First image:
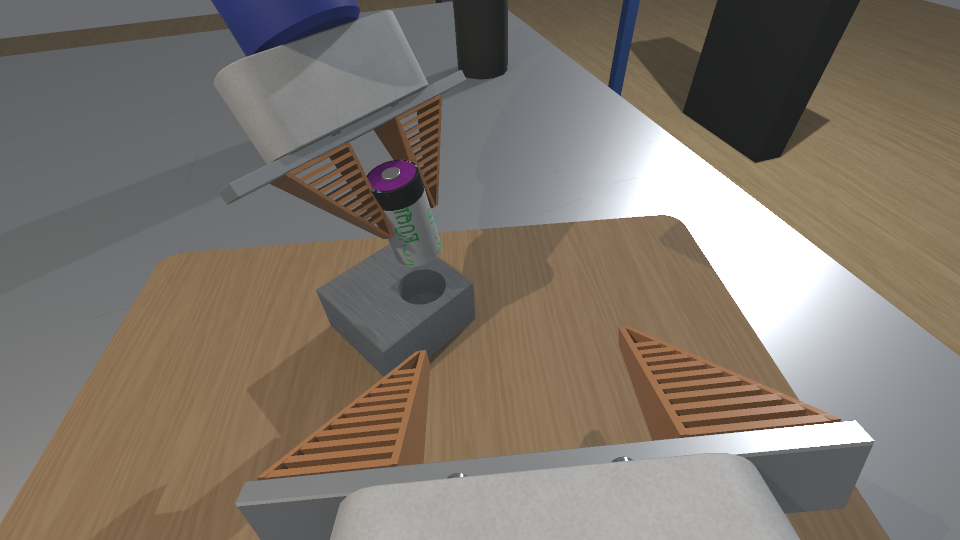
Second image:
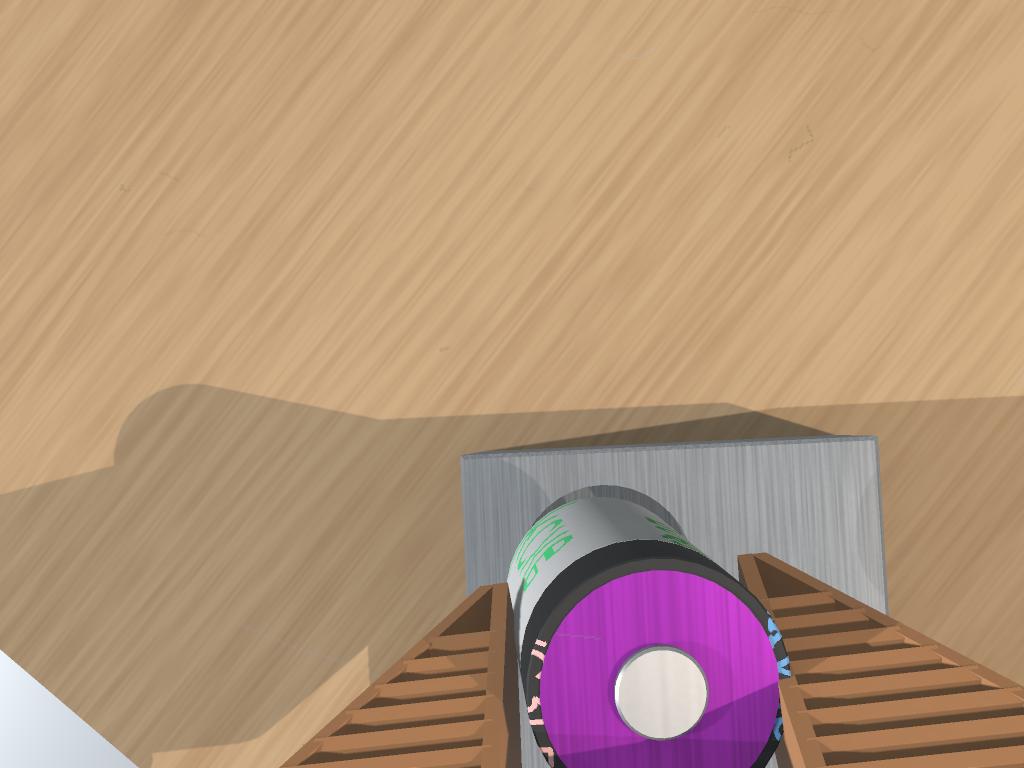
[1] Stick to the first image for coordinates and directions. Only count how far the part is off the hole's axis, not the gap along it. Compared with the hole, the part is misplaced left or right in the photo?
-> Right

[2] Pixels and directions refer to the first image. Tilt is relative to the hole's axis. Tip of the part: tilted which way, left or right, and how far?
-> 8° to the right

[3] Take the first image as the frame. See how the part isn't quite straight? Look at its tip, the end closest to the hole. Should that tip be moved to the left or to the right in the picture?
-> Left
